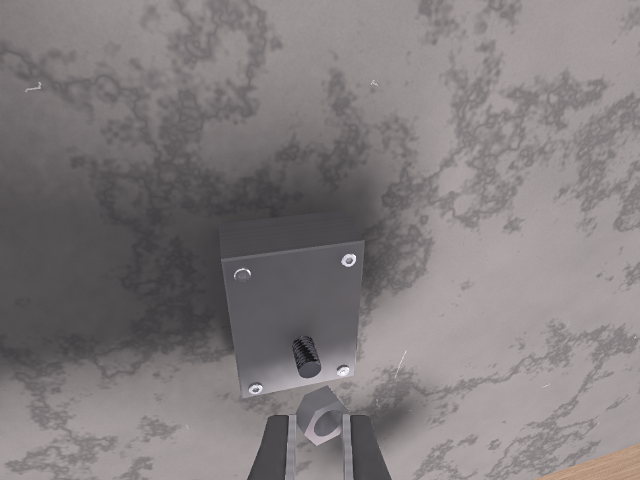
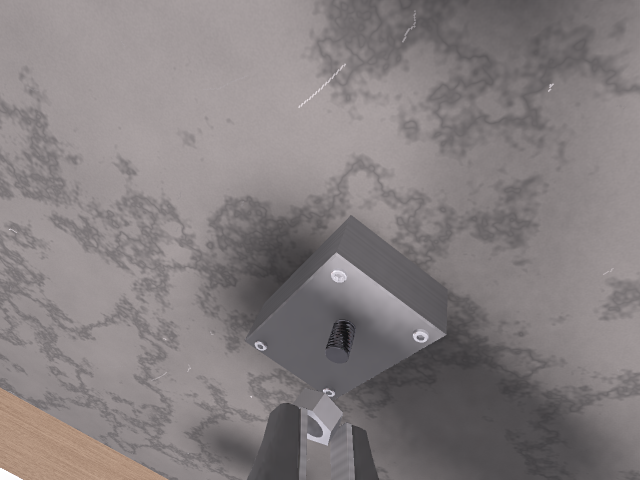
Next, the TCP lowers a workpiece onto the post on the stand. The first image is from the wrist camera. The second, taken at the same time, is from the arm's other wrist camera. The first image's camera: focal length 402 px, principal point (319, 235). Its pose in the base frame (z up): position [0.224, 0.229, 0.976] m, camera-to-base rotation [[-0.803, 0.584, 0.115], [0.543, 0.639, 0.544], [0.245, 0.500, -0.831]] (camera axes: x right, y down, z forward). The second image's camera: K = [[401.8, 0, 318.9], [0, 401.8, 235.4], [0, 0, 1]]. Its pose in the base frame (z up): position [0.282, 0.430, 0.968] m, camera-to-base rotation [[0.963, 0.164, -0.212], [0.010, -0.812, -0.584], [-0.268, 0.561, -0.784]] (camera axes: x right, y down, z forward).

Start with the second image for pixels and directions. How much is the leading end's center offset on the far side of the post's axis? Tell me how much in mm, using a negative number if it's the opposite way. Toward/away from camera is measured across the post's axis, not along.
3.6

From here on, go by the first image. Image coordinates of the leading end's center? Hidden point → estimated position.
(316, 406)

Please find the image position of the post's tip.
(310, 370)

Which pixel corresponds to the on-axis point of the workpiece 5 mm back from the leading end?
(324, 418)

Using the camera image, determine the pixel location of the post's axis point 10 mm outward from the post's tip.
(317, 396)

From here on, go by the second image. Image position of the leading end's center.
(322, 406)

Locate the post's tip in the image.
(336, 355)

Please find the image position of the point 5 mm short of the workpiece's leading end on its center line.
(313, 420)

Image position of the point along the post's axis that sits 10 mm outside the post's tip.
(328, 382)

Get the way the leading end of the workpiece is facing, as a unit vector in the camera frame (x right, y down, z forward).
[0.53, -0.46, 0.71]

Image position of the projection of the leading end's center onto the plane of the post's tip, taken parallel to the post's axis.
(335, 362)

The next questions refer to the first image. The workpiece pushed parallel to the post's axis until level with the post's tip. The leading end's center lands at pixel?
(304, 364)
